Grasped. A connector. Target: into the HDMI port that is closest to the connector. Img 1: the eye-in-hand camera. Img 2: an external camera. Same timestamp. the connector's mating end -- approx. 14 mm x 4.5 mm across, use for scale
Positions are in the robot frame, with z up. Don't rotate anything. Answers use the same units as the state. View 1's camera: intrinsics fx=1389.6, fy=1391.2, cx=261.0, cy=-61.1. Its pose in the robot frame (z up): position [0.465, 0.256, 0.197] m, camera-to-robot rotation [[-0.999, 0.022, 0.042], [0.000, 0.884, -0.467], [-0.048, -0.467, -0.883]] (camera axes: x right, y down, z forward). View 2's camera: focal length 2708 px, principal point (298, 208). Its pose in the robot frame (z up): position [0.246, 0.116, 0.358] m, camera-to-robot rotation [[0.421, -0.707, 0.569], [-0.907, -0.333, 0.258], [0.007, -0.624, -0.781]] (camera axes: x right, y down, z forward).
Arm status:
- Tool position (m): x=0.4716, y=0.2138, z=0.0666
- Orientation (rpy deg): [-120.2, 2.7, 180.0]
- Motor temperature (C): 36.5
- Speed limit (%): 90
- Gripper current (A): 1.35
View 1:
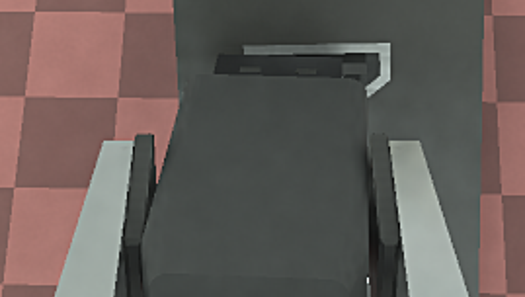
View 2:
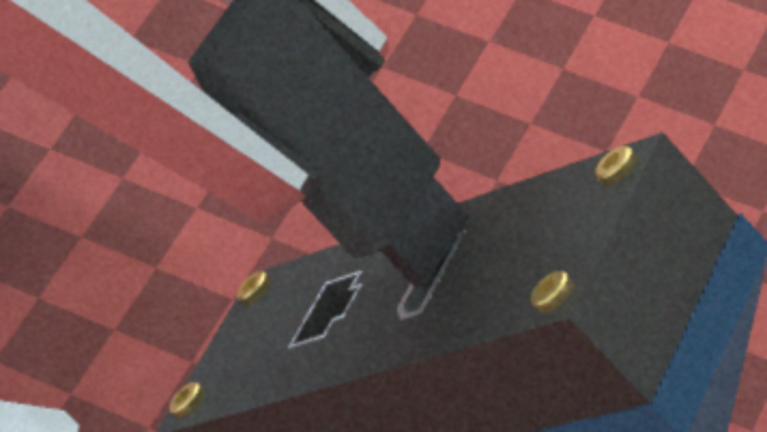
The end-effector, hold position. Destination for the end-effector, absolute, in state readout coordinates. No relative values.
x=0.4716, y=0.2138, z=0.0666
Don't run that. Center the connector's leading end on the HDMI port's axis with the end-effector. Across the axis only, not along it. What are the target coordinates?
x=0.4674, y=0.2139, z=0.0664
